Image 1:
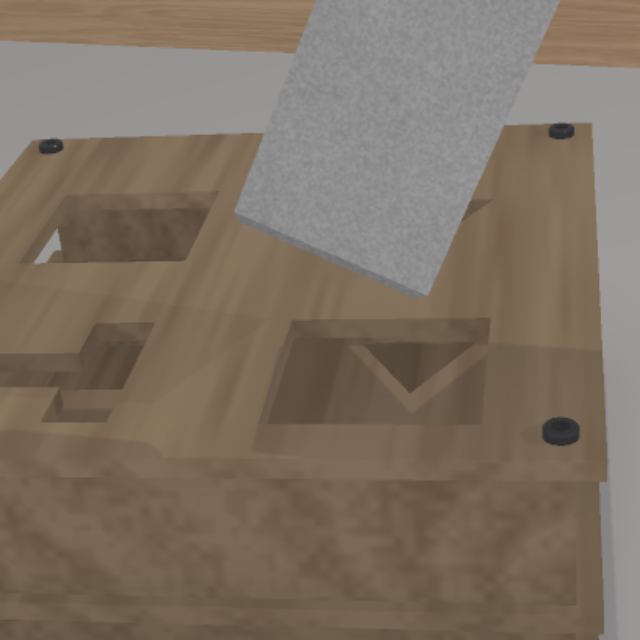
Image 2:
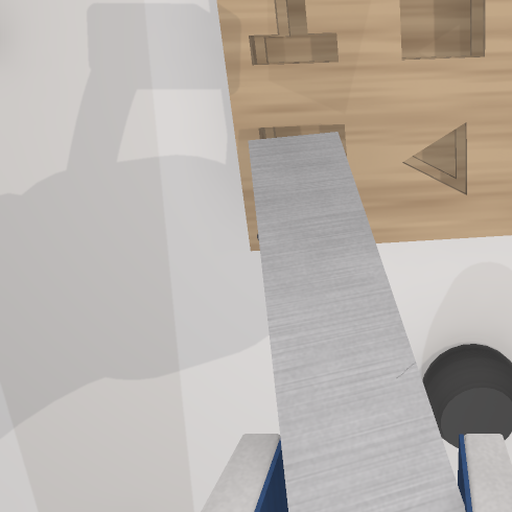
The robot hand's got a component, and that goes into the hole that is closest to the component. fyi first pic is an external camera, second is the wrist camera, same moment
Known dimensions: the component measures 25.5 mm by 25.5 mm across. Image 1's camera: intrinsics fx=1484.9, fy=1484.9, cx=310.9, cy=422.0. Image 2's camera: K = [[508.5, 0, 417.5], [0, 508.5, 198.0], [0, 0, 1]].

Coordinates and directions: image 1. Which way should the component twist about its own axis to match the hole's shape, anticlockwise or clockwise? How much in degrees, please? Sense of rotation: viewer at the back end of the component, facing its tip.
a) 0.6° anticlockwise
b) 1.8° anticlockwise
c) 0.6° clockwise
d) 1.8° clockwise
b
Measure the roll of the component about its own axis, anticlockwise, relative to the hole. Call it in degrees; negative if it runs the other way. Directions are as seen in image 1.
-1.8
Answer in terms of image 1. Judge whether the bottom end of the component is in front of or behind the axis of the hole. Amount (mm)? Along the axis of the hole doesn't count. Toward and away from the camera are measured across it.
0.6 mm behind
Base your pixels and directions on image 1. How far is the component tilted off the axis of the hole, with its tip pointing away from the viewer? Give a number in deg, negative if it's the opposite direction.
-9.3
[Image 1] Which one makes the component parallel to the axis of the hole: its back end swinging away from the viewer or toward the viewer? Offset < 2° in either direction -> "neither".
toward
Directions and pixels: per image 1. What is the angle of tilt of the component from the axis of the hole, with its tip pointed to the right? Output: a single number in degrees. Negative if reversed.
-26.7
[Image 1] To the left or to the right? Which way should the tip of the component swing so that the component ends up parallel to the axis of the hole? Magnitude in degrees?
26.7° right
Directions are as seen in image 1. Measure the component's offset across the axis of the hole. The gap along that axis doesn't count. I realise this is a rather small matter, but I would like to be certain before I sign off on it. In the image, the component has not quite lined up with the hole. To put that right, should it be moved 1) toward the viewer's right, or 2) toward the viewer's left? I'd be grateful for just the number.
1
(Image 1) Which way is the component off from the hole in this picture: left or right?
left
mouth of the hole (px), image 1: (379, 368)
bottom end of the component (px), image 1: (339, 240)
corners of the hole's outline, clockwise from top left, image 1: (291, 319), (490, 317), (481, 424), (258, 424)
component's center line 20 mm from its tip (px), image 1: (400, 95)
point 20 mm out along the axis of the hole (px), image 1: (370, 232)
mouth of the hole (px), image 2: (305, 167)
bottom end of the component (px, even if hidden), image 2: (296, 168)
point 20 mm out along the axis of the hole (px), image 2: (297, 181)
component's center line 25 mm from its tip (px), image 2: (308, 223)
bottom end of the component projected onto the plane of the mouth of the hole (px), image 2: (304, 155)
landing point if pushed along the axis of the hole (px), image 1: (350, 368)
